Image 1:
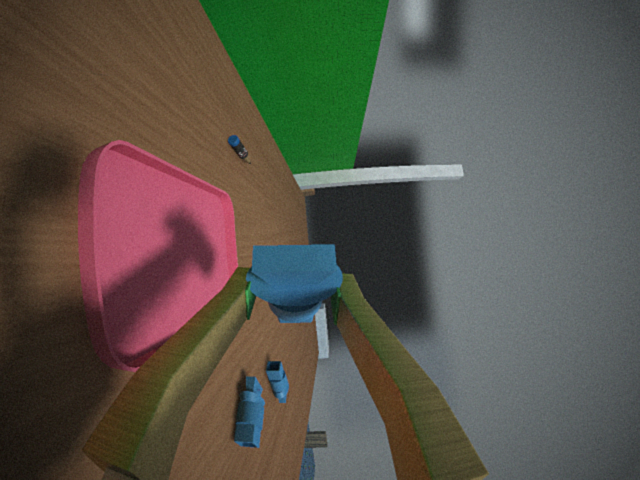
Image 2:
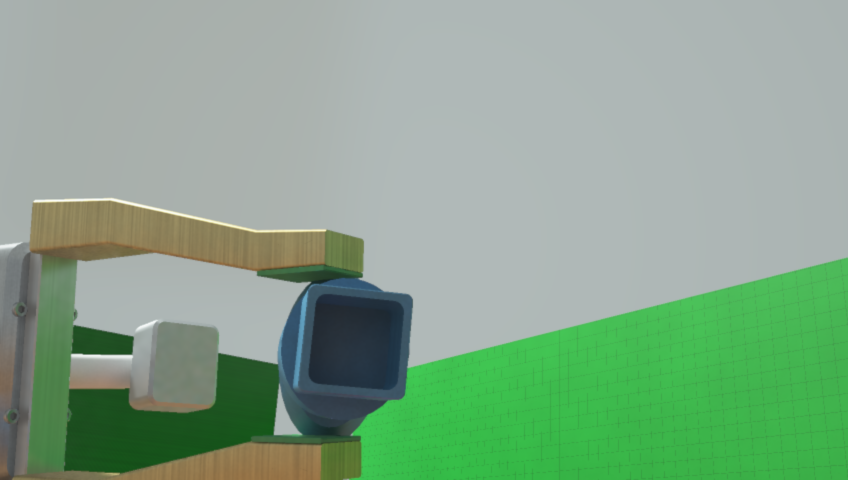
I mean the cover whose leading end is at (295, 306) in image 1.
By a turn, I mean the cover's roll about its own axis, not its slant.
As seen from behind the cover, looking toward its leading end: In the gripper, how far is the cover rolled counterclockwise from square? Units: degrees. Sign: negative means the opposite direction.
5

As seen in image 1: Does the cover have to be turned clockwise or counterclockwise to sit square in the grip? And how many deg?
5° clockwise
